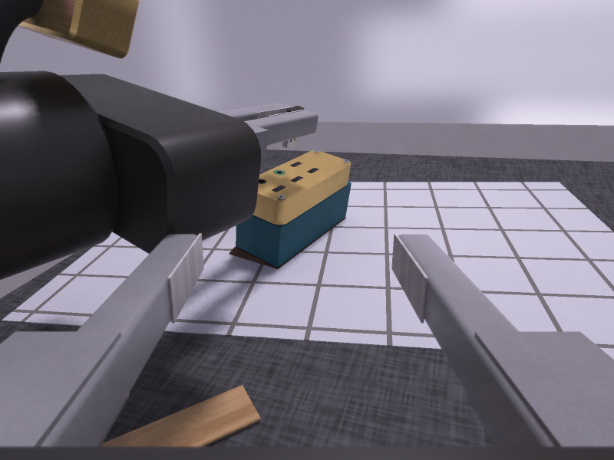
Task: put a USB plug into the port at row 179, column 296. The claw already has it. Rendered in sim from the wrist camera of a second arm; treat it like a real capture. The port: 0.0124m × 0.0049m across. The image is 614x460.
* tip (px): x=289, y=145
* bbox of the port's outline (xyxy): [289, 175, 303, 182]
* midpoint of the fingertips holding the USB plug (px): x=298, y=117
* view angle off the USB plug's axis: 65 degrees
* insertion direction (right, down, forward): [-0.09, 0.85, 0.52]
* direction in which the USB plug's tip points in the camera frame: [-0.18, 0.80, 0.58]
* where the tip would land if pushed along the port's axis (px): x=286, y=177
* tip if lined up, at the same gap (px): x=299, y=147
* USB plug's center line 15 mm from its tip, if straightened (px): x=290, y=126
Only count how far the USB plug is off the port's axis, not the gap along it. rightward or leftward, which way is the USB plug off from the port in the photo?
leftward
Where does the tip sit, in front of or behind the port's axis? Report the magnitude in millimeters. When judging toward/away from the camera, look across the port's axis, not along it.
1.9 mm behind
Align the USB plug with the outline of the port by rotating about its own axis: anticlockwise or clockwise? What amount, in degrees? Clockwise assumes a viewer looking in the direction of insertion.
Can't tell exactly from this view: probably between 17 degrees clockwise and 13 degrees anticlockwise. I'd look again from closer, or from another side.
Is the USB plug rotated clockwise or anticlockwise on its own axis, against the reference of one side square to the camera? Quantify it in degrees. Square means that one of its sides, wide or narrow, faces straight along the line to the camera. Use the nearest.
Unclear from this view: somewhere between 55 degrees clockwise and 25 degrees clockwise. A closer look or another angle would help.
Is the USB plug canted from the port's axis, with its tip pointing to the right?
no
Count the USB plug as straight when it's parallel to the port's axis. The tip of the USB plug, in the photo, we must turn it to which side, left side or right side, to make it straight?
right
